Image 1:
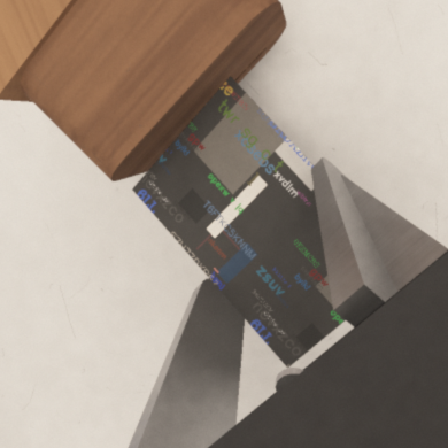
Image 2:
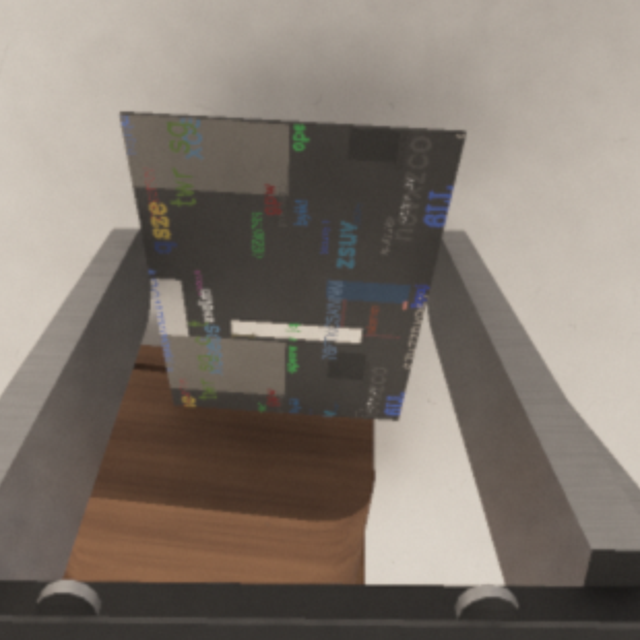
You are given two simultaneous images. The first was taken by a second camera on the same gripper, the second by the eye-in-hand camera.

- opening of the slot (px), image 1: (211,105)
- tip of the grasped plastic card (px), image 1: (179,135)
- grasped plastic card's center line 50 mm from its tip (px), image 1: (273,240)
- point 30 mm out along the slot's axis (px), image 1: (267,166)
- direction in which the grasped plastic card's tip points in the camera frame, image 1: [-0.66, -0.74, 0.09]
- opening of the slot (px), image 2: (234,376)
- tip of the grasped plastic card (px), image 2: (285,411)
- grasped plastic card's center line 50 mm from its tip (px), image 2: (288,274)
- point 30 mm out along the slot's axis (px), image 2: (238,280)
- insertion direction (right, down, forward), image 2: [-0.07, 0.81, 0.59]
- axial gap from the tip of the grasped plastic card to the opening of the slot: 1.1 mm
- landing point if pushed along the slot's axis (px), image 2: (285,415)
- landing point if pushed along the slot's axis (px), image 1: (176,133)

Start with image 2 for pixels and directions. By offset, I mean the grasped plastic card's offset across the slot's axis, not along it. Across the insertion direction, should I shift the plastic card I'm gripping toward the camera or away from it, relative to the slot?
I should shift it away from the camera.

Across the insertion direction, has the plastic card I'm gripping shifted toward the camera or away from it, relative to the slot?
It has shifted toward the camera.

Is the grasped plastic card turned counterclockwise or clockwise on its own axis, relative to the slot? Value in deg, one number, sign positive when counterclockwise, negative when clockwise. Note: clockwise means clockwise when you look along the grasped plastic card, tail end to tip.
1

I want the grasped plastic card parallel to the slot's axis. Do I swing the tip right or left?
left

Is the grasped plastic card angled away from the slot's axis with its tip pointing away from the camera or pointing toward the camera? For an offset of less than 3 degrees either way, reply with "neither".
away

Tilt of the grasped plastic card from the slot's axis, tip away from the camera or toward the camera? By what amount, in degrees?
away, 14 degrees

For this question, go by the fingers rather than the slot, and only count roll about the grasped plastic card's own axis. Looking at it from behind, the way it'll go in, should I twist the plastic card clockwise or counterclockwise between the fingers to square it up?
counterclockwise
